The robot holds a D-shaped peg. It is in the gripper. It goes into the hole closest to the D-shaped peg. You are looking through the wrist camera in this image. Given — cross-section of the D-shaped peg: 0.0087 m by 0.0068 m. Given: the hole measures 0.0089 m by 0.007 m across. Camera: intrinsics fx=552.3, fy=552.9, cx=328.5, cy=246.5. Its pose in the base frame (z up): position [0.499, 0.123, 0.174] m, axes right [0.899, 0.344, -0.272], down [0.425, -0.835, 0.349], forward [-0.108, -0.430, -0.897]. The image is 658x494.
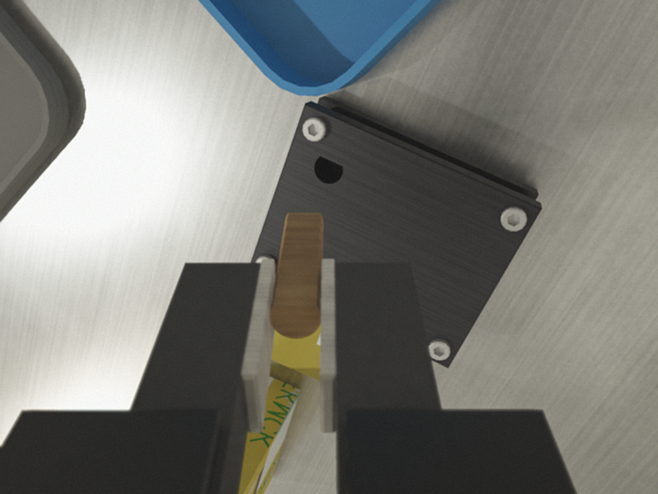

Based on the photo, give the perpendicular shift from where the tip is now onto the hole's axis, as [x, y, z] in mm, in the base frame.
[-6.5, 0.3, 0.0]

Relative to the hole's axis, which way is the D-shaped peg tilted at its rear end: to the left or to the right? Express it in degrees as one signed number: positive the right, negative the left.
15.7

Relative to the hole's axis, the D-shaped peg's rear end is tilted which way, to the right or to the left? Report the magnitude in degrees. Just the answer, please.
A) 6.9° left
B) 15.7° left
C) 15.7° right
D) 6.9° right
C

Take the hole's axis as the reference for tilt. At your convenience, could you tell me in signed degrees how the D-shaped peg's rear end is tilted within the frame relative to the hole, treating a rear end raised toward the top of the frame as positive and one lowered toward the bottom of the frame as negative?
-6.3°

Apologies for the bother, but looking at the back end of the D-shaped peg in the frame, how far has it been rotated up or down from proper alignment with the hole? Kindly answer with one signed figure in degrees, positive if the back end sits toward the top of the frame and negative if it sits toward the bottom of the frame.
-6.3°

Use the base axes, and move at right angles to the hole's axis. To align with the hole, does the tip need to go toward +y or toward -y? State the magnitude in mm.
+y, 0.3 mm

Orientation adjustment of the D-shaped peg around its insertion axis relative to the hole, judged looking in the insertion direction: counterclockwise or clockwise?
clockwise

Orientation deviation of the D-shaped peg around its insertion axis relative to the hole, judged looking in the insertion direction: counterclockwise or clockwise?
counterclockwise

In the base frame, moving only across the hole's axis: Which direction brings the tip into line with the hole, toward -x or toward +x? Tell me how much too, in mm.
-x, 6.5 mm

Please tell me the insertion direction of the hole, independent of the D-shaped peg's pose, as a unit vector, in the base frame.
[0.00, 0.00, -1.00]

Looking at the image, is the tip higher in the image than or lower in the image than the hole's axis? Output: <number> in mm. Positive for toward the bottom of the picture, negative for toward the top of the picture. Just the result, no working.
2.6
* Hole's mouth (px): (328, 169)
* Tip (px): (304, 222)
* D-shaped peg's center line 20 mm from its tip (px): (300, 266)
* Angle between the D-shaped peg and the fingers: 5.6°
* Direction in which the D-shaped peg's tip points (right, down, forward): [0.00, -0.46, 0.89]

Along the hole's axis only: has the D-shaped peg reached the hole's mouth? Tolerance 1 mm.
No
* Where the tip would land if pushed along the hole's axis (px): (348, 179)
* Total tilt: 17.0°
